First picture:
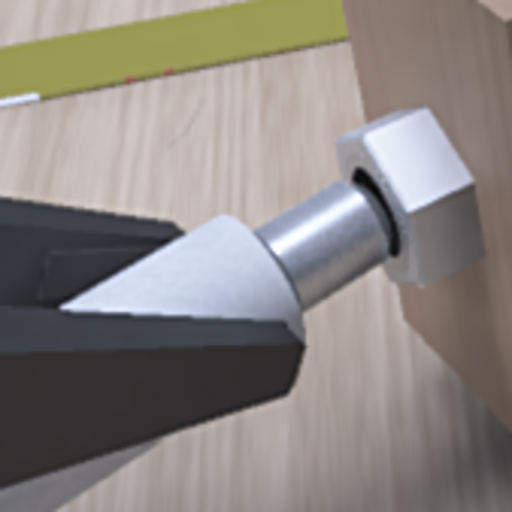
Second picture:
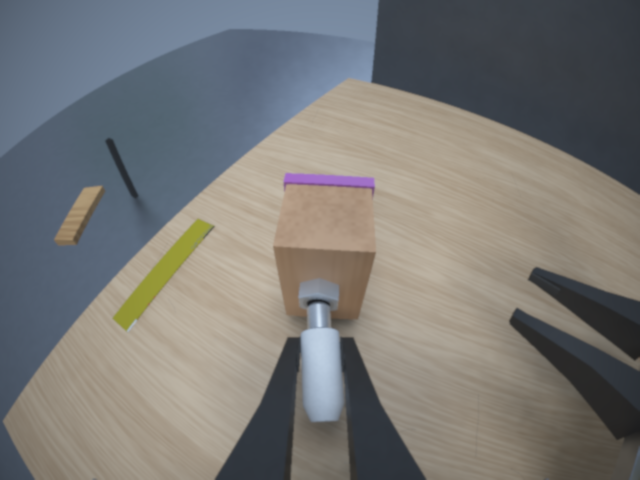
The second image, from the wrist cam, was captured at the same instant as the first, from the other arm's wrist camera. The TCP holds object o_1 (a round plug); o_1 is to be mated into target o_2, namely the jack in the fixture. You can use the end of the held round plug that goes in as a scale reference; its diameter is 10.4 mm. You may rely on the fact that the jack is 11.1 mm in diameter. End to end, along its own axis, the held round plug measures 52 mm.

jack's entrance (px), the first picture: (376, 212)
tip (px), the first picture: (371, 214)
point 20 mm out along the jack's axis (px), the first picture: (201, 294)
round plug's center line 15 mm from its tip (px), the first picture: (251, 288)
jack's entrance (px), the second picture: (318, 304)
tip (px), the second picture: (318, 305)
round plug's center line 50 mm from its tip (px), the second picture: (324, 415)
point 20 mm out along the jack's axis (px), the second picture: (315, 345)
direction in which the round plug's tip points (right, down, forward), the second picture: [-0.05, -0.78, 0.62]
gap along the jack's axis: 0.6 mm
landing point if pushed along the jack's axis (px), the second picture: (318, 304)
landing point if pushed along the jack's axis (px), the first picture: (376, 212)

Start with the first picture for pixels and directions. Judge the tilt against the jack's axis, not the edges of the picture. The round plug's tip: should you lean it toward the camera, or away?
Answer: toward

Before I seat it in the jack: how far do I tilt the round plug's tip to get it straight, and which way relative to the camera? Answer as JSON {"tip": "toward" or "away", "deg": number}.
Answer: {"tip": "toward", "deg": 4}

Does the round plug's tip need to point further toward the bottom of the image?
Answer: Yes

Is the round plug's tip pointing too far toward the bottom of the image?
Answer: No

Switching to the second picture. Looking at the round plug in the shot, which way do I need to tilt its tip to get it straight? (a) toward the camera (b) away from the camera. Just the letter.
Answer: b

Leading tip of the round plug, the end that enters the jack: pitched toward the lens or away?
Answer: Toward the lens
